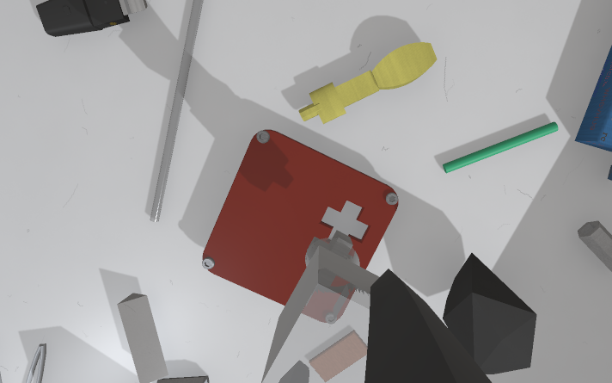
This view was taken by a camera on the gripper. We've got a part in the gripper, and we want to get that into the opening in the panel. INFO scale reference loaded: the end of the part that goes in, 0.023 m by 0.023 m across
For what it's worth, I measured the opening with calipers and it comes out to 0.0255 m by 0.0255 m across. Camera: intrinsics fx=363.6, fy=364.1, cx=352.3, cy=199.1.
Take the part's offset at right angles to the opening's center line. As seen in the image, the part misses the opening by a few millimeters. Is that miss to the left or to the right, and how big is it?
To the left, 4.6 mm
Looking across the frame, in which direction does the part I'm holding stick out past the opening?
To the left.
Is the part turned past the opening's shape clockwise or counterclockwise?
clockwise
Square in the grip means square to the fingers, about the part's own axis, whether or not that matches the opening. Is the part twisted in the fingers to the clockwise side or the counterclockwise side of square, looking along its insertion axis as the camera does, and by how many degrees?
the counterclockwise side, 13 degrees
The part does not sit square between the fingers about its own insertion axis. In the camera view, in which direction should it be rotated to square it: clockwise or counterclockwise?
Clockwise
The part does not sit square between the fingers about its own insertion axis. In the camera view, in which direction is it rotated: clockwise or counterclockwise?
Counterclockwise
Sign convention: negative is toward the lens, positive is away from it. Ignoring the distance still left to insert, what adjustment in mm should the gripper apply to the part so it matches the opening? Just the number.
-7.5
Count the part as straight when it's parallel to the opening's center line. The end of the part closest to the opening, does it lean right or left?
It leans left.
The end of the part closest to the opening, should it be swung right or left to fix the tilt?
It should be swung right.
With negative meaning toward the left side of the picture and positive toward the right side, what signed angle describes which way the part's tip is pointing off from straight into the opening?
-4°
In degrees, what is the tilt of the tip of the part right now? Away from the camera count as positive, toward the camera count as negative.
+4°
